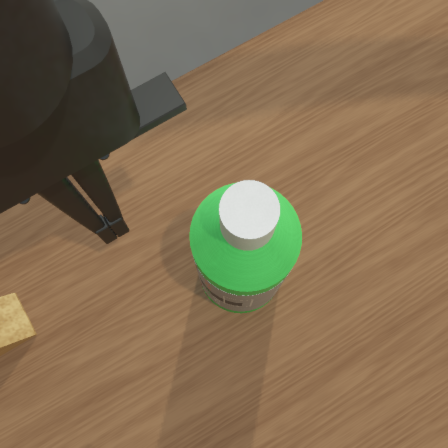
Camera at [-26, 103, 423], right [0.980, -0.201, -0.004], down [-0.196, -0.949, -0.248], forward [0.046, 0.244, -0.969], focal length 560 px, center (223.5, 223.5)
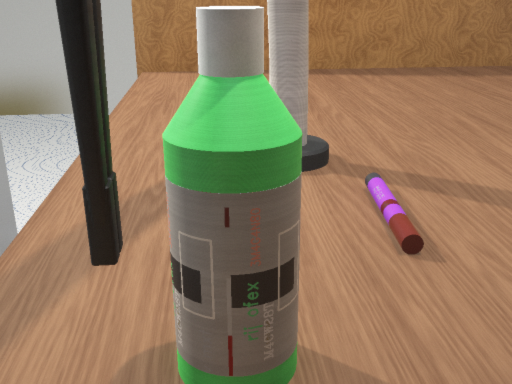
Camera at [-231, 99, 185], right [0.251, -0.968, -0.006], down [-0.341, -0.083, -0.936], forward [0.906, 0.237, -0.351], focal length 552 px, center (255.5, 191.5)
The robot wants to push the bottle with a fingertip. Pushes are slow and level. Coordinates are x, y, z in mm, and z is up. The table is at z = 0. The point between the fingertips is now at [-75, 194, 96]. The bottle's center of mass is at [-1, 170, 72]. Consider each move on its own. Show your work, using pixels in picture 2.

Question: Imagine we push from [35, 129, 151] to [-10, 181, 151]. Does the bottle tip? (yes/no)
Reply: Center of mass: [234, 235]
Path: [336, 60] to [199, 70]
The push is 151 mm up, and the edge of the base is 31 mm past the center of mass.
Tipping takes table friction over about 0.2, and most tables have more.
Answer: yes

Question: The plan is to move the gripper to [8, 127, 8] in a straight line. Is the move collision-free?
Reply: Path of the gripper's tip: [107, 254] to [321, 349]
Height above the table: 96 mm to 8 mm
After 53 mm, a finger hits the bottle at [210, 150].
Answer: No

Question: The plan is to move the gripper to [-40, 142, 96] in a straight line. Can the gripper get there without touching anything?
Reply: Path of the gripper's tip: [107, 254] to [274, 228]
Height above the table: 96 mm to 96 mm
Nothing is in the way.
Answer: Yes

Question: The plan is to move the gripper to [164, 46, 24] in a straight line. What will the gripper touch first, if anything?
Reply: Path of the gripper's tip: [107, 254] to [464, 218]
Height above the table: 96 mm to 24 mm
After 42 mm, a finger hits the bottle at [200, 149].
Answer: The bottle
